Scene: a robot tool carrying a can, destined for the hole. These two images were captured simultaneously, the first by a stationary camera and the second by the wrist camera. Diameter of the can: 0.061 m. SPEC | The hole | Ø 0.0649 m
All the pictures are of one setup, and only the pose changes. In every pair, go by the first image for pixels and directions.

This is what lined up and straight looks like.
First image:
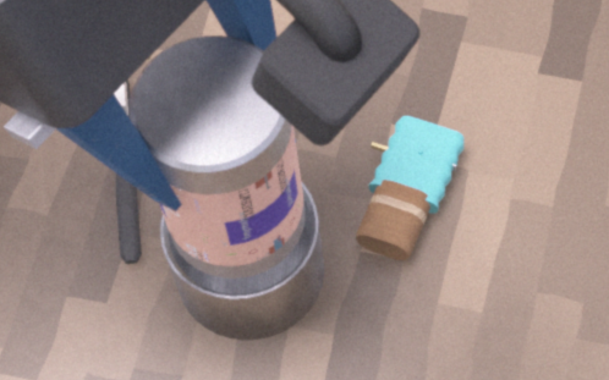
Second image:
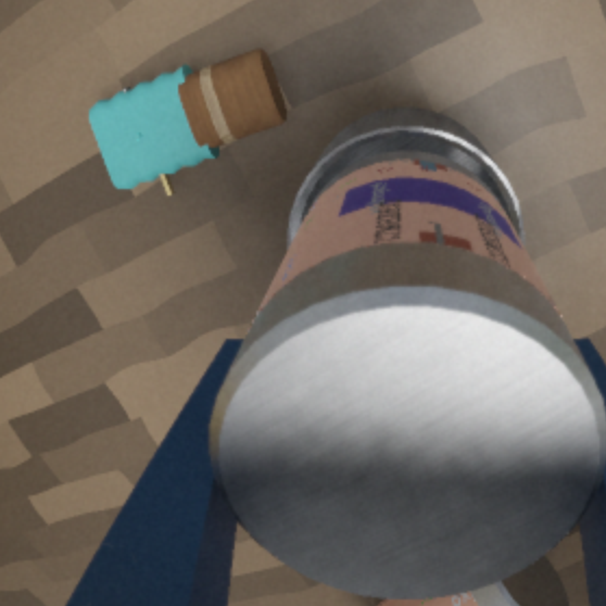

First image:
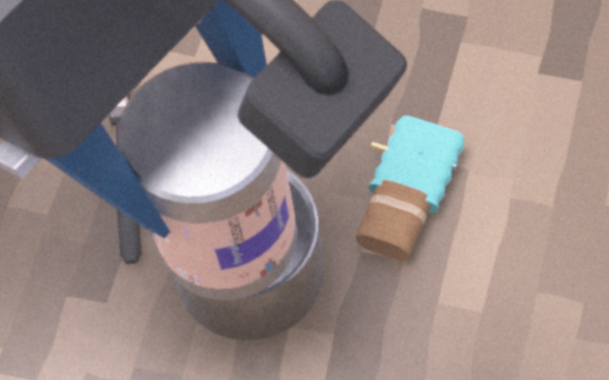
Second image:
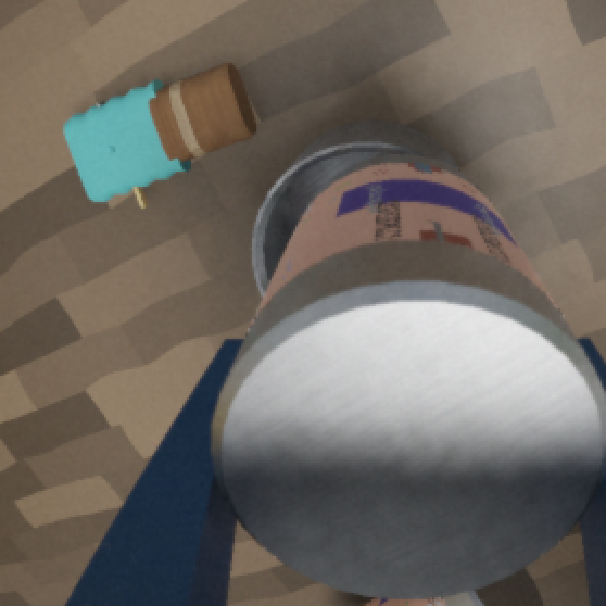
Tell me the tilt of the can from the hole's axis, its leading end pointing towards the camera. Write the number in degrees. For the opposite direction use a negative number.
-1

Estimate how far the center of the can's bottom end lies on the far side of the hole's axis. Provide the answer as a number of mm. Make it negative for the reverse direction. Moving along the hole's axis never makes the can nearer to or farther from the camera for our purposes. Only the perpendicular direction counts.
-8.5

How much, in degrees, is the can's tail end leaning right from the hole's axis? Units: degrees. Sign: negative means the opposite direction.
-1
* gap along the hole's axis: 7.5 mm

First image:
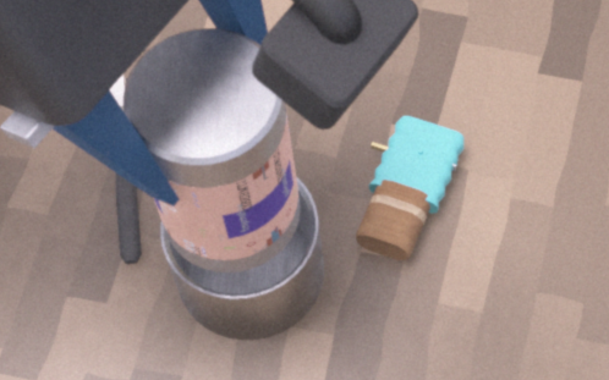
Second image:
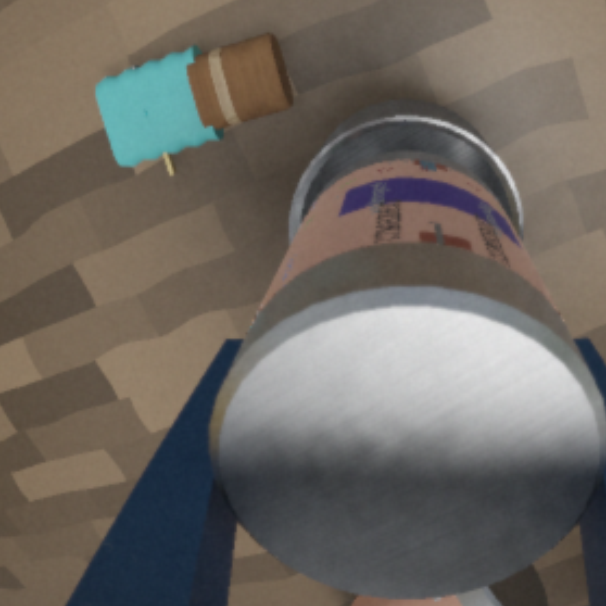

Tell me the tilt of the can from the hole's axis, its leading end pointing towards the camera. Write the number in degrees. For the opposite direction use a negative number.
0

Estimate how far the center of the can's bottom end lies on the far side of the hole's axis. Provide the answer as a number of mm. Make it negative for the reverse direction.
2.1

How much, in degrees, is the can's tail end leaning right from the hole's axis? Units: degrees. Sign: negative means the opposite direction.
0
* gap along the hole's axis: 10.5 mm

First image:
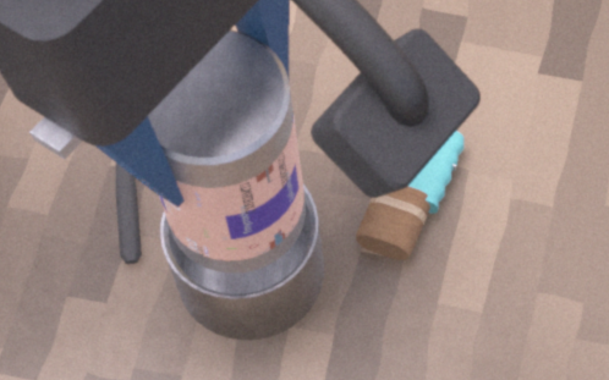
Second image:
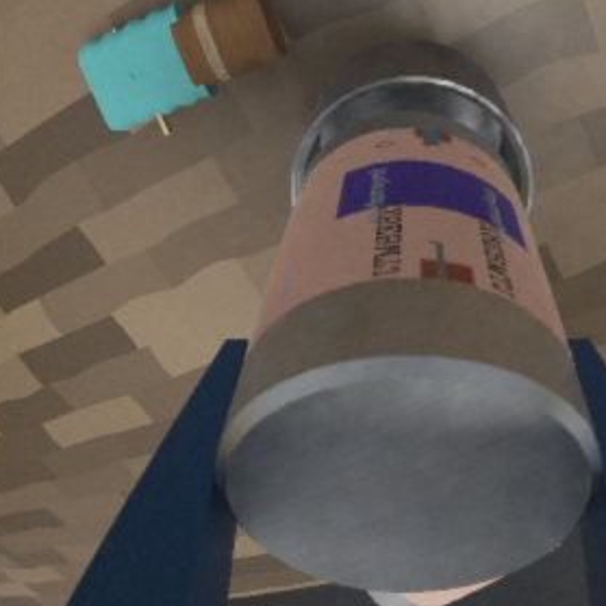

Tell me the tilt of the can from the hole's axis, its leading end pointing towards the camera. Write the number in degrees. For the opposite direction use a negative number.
0

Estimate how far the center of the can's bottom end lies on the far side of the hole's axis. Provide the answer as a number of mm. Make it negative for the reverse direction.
1.4

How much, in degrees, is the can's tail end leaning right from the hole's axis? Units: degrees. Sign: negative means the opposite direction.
0
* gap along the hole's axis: 9.8 mm

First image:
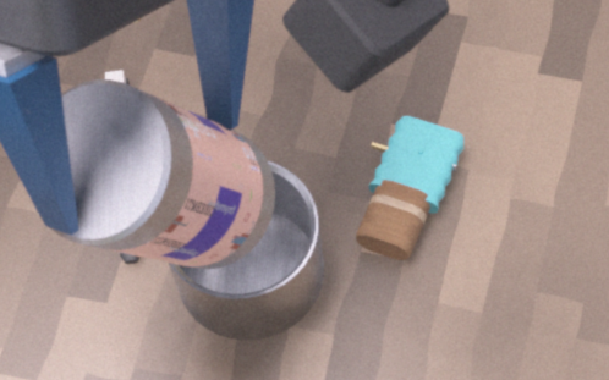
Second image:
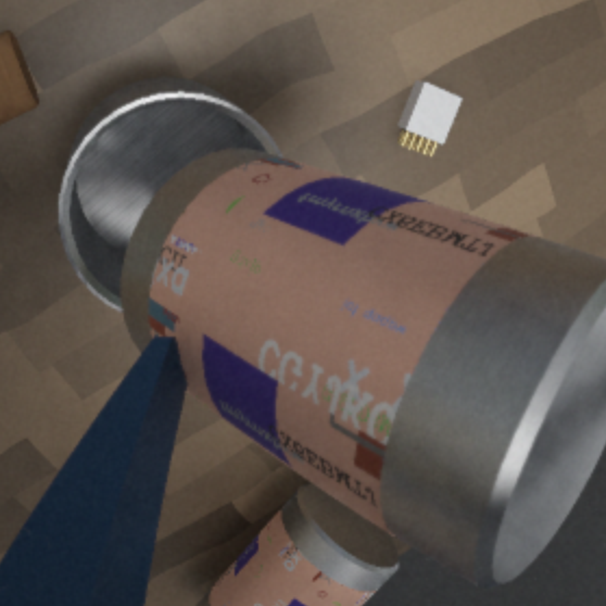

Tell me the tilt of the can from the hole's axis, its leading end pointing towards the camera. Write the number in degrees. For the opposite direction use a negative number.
-14

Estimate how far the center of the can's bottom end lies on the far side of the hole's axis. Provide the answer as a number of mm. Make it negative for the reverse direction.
-0.3

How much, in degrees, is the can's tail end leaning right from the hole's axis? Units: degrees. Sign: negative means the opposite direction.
-23
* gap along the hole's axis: 31.0 mm
